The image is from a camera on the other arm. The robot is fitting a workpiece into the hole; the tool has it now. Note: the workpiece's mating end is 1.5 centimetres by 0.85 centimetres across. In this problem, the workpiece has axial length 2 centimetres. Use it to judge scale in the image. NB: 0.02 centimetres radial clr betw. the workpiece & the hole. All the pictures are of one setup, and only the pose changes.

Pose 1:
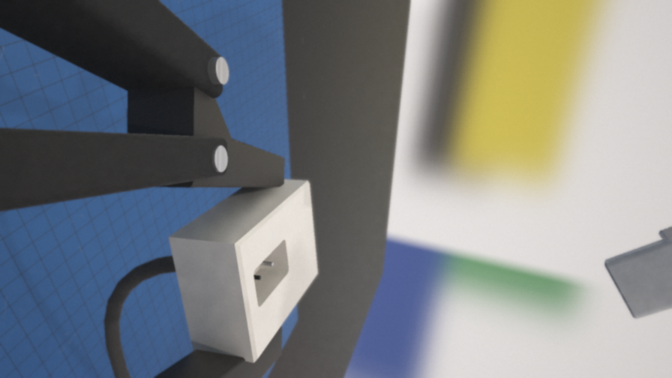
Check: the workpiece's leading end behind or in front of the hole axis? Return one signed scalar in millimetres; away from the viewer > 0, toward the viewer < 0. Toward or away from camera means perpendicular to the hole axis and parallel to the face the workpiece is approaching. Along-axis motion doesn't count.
-9.0
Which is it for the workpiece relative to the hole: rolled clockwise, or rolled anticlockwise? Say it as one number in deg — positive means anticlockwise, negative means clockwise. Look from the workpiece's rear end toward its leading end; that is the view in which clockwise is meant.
-29
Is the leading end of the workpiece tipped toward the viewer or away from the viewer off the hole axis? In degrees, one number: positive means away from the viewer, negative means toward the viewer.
+15
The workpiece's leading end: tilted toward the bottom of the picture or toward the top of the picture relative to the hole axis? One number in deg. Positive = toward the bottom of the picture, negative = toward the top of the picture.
+27

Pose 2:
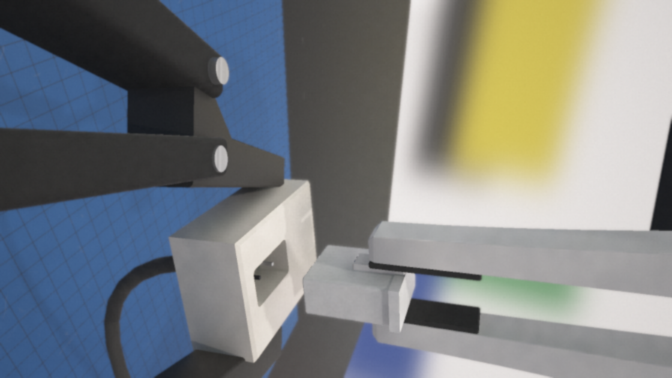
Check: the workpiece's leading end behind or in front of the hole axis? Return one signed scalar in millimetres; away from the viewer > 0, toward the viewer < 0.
0.0
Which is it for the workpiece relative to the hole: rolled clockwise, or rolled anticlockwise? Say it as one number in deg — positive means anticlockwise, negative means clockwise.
0
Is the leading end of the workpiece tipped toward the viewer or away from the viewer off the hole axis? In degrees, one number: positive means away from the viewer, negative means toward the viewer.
0
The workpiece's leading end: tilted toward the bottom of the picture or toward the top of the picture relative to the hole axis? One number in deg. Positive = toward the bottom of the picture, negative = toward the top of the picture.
0

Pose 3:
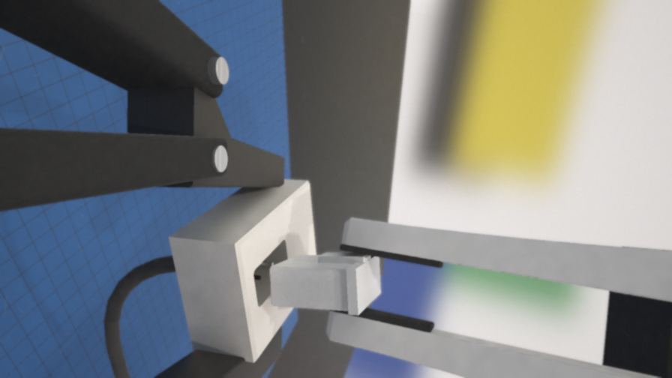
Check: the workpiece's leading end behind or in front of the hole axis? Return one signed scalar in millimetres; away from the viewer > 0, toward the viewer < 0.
+2.5
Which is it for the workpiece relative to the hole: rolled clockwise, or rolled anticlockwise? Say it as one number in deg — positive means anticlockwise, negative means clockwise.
-18
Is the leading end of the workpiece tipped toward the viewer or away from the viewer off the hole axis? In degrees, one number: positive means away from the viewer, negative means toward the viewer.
+3
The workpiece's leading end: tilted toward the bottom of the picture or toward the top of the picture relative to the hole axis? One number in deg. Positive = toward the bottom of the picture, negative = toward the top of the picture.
+5

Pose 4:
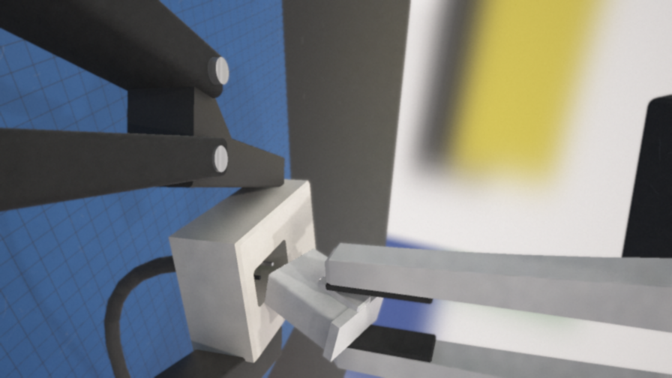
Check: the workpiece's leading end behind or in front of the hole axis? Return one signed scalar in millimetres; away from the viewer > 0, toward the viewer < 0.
+1.8
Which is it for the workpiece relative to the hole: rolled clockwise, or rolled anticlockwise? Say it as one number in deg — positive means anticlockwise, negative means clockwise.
0
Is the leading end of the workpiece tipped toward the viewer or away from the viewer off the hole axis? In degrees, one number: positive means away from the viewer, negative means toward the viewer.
+6
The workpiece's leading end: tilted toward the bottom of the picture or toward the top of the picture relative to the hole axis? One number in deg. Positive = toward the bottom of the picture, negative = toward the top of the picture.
-24

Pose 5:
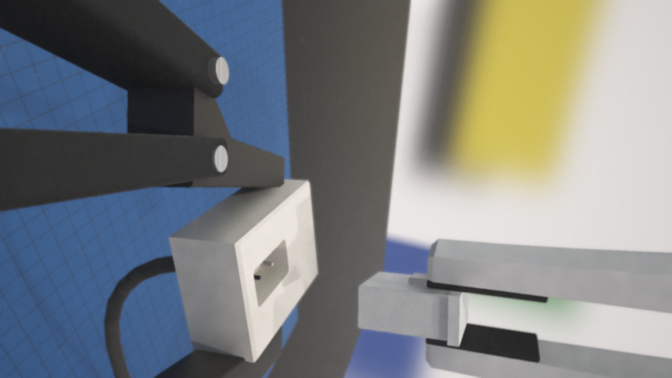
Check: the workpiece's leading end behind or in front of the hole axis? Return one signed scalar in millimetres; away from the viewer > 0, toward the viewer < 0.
+3.0
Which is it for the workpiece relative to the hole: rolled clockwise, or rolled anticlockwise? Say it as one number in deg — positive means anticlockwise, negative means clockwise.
-19
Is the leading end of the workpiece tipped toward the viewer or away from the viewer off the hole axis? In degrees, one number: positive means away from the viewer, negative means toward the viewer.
+3
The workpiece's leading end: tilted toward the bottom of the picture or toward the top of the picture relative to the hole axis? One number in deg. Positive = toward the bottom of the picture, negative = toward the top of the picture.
+1

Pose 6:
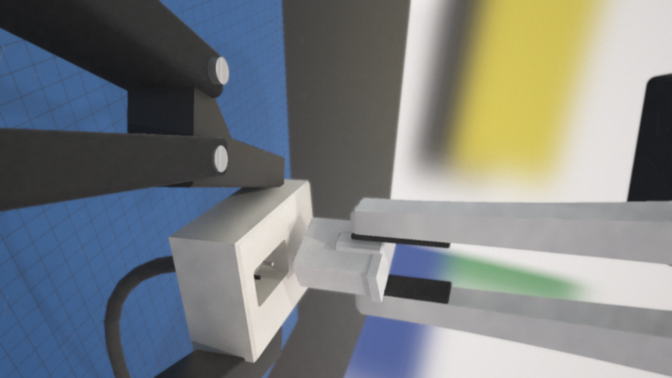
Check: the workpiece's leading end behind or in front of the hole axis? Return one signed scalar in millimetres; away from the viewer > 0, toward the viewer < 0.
+7.9
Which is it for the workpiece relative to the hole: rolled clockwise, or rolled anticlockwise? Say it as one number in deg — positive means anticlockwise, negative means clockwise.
+22
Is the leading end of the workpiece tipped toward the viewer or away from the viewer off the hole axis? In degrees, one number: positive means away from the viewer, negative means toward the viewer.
0
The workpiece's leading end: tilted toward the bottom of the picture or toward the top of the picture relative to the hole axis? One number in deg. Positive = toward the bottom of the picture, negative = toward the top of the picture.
0

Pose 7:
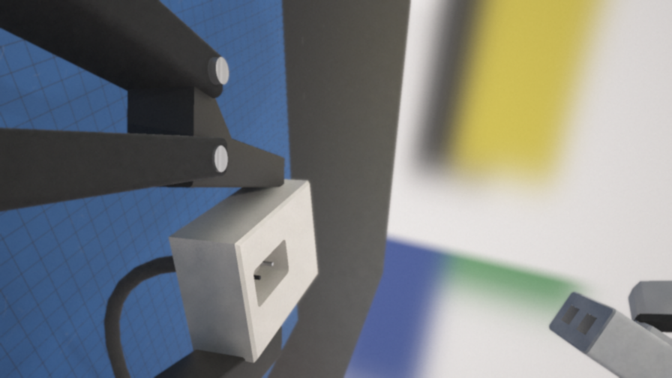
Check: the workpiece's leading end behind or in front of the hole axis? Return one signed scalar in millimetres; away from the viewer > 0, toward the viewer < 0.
-3.6
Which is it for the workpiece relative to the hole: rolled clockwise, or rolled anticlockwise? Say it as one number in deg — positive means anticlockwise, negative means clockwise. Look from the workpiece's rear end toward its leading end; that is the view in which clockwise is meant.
-27
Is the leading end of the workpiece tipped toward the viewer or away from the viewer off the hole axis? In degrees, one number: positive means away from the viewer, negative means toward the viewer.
-20
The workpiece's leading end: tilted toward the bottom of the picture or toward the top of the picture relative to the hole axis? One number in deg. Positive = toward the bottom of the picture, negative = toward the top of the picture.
-27
